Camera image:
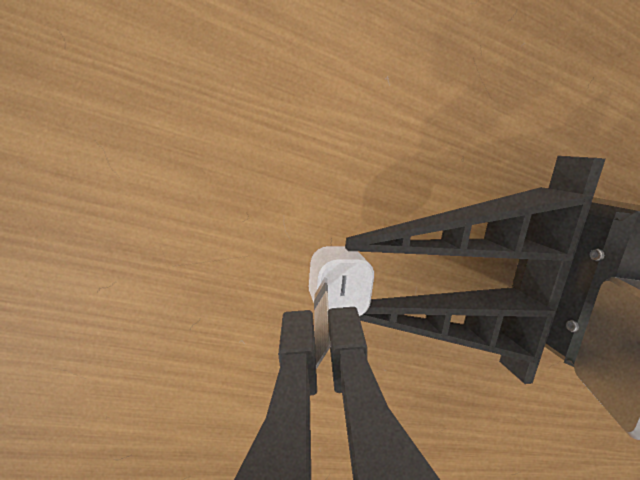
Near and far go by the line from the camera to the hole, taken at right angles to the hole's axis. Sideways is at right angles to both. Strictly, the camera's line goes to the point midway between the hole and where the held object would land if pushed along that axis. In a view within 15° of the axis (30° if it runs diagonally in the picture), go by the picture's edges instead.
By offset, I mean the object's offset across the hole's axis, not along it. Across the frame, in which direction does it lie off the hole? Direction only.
left

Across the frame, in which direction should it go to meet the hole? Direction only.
right

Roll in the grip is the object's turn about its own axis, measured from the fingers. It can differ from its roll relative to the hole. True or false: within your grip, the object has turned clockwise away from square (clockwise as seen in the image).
True

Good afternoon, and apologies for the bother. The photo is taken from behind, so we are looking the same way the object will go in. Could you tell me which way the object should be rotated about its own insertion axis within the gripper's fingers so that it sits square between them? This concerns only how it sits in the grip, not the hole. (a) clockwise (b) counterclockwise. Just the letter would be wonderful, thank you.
b

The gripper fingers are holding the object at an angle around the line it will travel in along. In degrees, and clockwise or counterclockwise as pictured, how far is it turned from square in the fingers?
31 degrees, clockwise

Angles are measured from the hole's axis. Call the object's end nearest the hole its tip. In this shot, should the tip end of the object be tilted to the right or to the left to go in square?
It should be tilted to the left.

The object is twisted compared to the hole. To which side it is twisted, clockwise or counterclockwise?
Clockwise

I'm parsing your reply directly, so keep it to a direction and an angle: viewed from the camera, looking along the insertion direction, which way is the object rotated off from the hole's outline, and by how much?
clockwise 22°

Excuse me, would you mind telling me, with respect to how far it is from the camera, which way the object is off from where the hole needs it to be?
Too near the camera

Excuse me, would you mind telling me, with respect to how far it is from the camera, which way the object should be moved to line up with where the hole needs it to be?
Farther from the camera

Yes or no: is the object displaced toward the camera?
Yes
